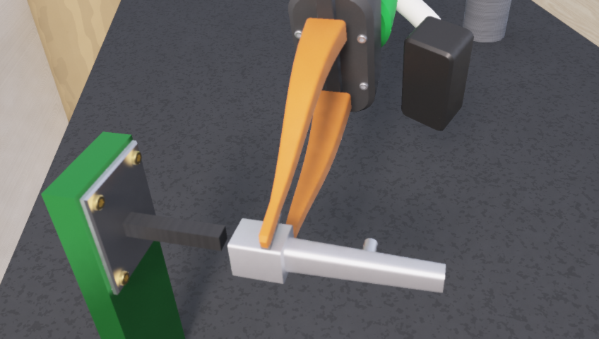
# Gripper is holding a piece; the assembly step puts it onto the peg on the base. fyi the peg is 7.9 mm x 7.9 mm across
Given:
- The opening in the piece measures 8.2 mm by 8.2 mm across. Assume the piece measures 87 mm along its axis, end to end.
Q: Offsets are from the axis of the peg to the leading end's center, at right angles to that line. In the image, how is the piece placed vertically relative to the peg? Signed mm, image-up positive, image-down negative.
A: -2.6 mm
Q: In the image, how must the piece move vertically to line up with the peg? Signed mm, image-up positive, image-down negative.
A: +2.6 mm
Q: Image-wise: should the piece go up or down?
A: Up
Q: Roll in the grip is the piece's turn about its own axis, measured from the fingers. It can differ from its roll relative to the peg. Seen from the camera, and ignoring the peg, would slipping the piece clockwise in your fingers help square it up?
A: No
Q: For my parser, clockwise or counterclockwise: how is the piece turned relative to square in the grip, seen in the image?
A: clockwise
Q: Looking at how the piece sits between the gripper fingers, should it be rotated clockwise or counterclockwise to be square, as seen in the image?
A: Counterclockwise
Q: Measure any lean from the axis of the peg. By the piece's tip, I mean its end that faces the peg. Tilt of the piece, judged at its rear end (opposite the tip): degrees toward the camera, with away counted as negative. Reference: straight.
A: 2.1°
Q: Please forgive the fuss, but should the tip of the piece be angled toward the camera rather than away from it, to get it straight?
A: Yes
